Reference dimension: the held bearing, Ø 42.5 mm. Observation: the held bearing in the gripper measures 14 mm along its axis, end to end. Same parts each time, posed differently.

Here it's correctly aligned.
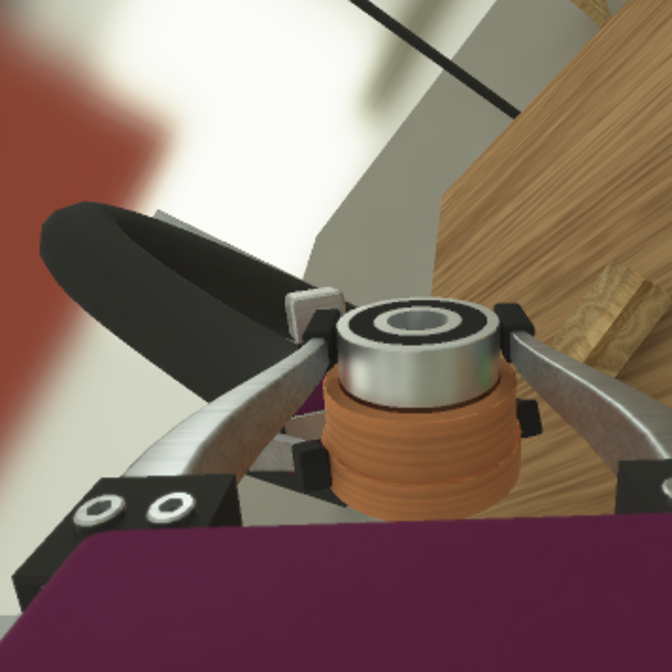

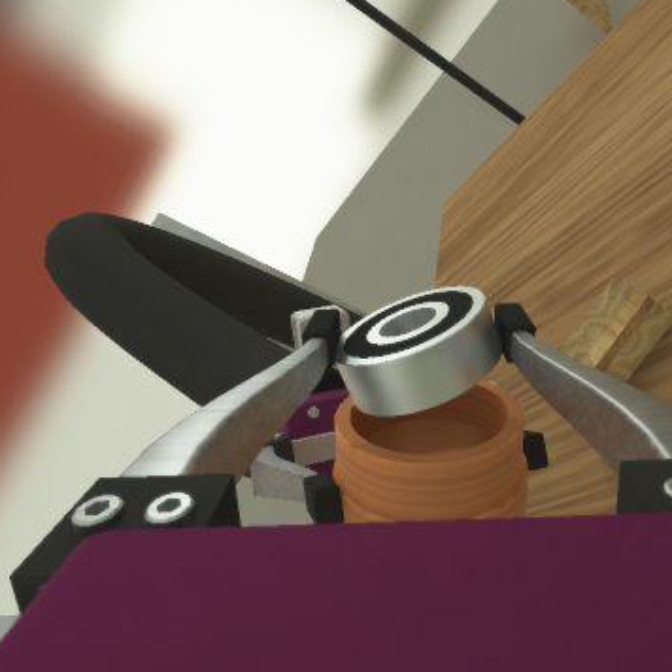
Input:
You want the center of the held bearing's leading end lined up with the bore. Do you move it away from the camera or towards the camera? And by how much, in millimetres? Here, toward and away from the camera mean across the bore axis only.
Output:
0 mm
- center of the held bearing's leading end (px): (426,368)
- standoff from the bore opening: 13 mm

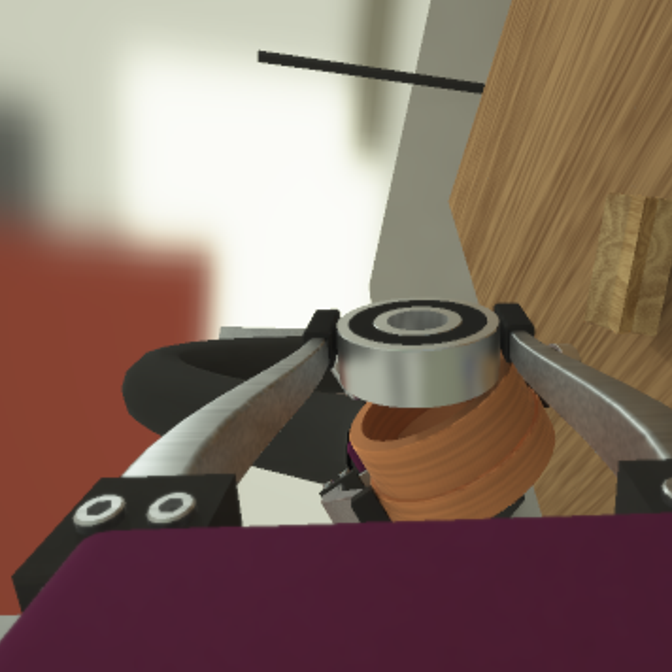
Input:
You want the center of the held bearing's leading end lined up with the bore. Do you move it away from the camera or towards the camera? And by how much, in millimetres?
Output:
7 mm away
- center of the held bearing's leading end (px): (419,370)
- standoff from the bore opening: 9 mm

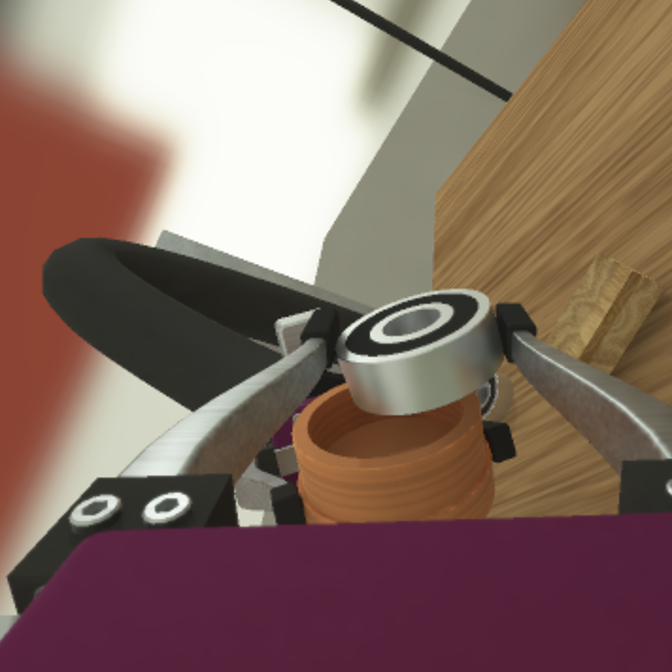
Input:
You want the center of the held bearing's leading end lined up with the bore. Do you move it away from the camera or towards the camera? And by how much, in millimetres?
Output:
1 mm towards
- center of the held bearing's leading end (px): (426,369)
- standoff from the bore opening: 10 mm

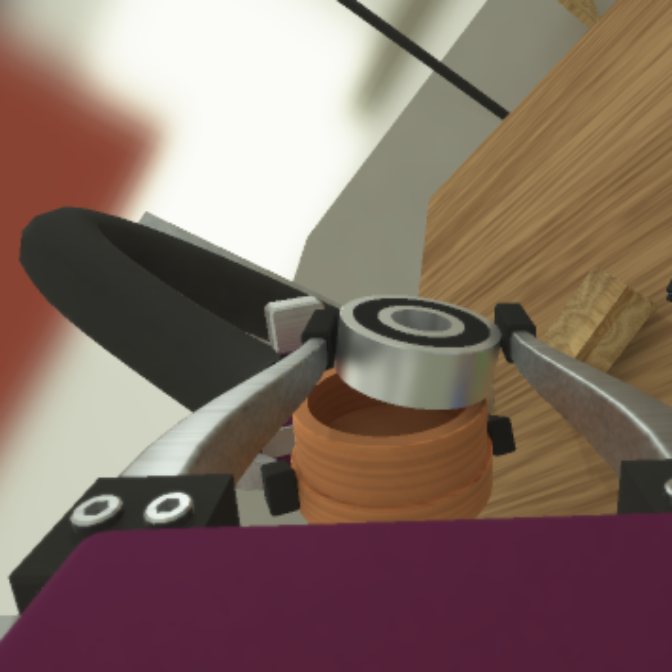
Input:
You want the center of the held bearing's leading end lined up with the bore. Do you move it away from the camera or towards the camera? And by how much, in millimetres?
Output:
3 mm towards
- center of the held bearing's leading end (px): (413,369)
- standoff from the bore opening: 5 mm

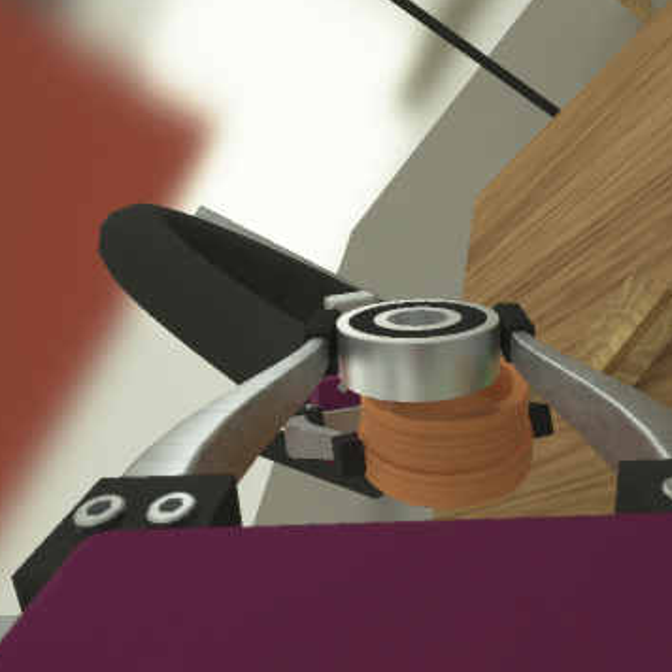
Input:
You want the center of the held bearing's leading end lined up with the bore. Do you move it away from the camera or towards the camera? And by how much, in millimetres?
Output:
19 mm away
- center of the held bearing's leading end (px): (419,369)
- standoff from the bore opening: 12 mm

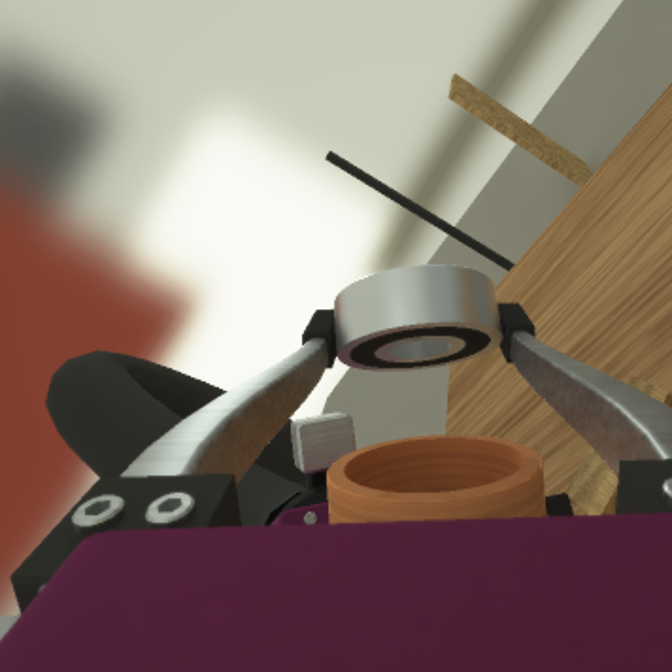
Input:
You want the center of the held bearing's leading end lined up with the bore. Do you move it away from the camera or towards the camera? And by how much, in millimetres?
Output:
7 mm towards
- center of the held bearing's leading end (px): (420,349)
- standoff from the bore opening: 26 mm

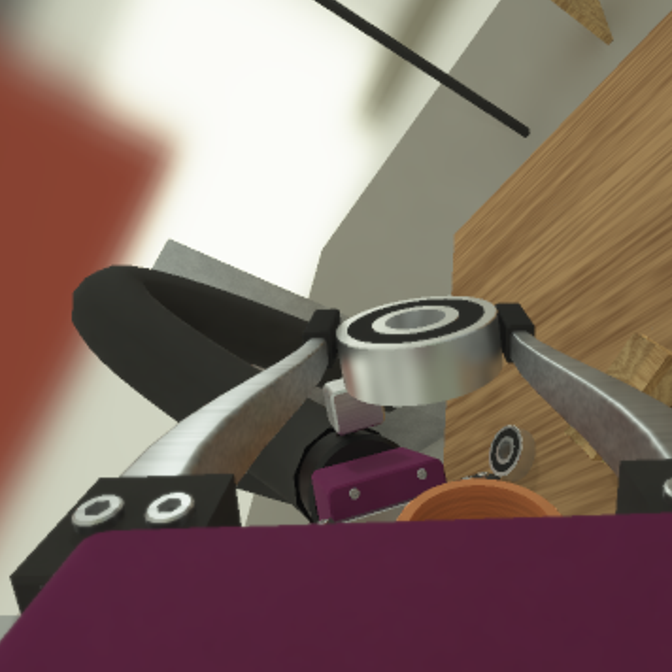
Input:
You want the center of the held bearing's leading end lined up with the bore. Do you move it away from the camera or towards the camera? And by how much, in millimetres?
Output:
1 mm away
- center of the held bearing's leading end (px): (423,369)
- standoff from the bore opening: 52 mm
